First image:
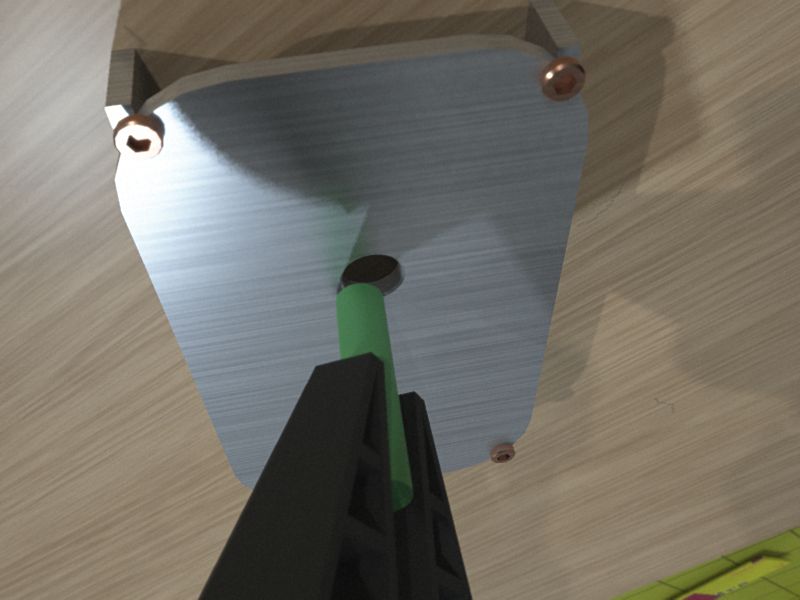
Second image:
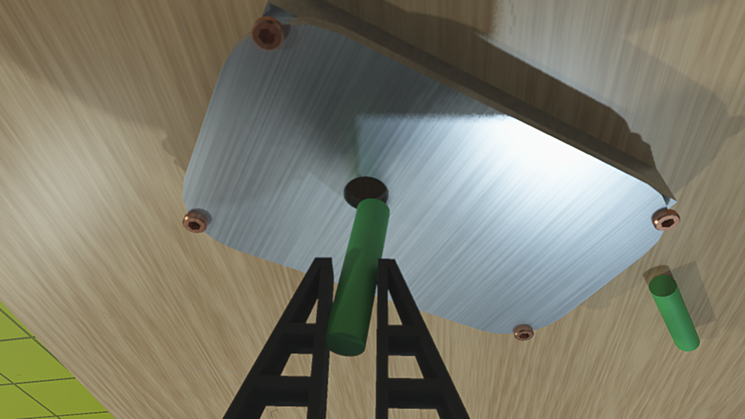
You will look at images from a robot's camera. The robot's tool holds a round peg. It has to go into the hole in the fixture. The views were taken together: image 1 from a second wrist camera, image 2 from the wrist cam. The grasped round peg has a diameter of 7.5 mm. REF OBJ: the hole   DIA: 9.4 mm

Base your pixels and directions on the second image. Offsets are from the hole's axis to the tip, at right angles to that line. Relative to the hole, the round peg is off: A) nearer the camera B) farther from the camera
B

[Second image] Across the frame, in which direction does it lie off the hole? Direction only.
right

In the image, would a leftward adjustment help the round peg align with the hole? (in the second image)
Yes

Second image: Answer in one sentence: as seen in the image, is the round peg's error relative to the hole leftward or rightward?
Its error is rightward.

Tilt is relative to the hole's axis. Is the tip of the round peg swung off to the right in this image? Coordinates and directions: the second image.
Yes.

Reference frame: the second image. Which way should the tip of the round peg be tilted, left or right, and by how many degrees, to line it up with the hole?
Left, 8 degrees

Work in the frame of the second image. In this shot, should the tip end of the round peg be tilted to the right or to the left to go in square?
It should be tilted to the left.
